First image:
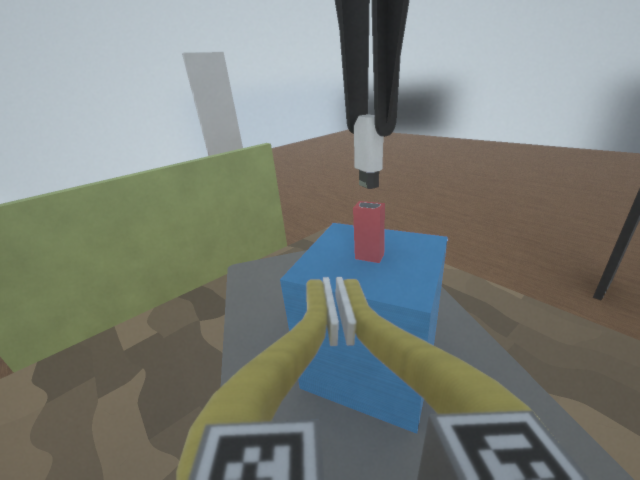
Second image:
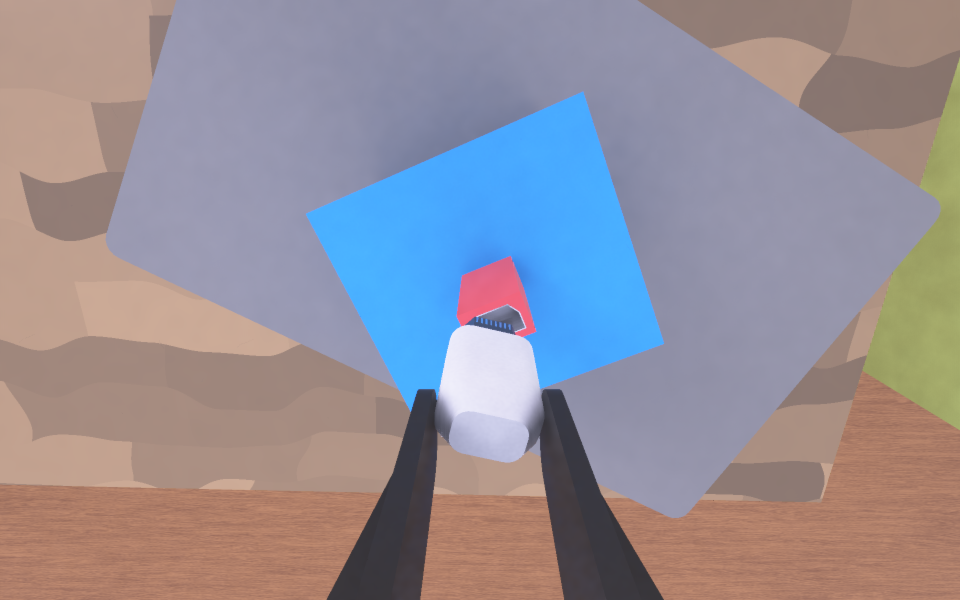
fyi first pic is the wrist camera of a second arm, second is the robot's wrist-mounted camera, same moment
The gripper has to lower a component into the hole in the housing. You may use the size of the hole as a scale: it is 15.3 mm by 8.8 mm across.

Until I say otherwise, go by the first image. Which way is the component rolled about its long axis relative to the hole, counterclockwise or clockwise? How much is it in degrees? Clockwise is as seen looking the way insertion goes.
clockwise, 36°

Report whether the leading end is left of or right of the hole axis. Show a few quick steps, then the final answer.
Leading end at (367,185), hole at (369,205)
Gap along the axis ≈ 17.0 mm
Pushed straight in, it lands at (368,207)
Its miss has a component of 0.9 px left
Scale that way ≈ 1.35 px/mm
Offset = 0.9 / 1.35 = 0.7 mm
Final answer: left

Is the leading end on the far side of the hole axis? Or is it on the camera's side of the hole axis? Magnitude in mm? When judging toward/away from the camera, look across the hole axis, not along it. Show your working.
The first image: leading end at (367,185), hole at (369,205)
The second image: leading end at (489,333), hole at (496,324)
Let g be the gap along the axis, d the offset away from the first image's camera, and s the offset to the right in the first image
s ≈ -0.7 mm
In the first image it looks 14.0 mm out along the axis: 0.92 g + 0.38 d = 14.0
In the second image it looks 2.5 mm out along the axis: 0.37 g + 0.76 d + 0.53 s = 2.5
Solving: g = 17.1 mm, d = -4.5 mm
Final answer: camera's side, 4.5 mm

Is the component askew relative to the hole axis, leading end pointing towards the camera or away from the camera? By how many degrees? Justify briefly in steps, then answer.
If it were straight, the component would be seen about 71° from end-on
It's seen about 71° from end-on
Its rear end leans 71 - 71 = 0°
Final answer: 0°
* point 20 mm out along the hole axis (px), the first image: (368,179)
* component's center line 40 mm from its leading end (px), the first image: (368,127)
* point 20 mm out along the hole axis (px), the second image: (499,351)
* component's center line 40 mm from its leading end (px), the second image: (488,416)
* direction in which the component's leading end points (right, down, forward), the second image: [0.02, -0.33, 0.94]
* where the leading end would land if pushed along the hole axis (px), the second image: (488,312)
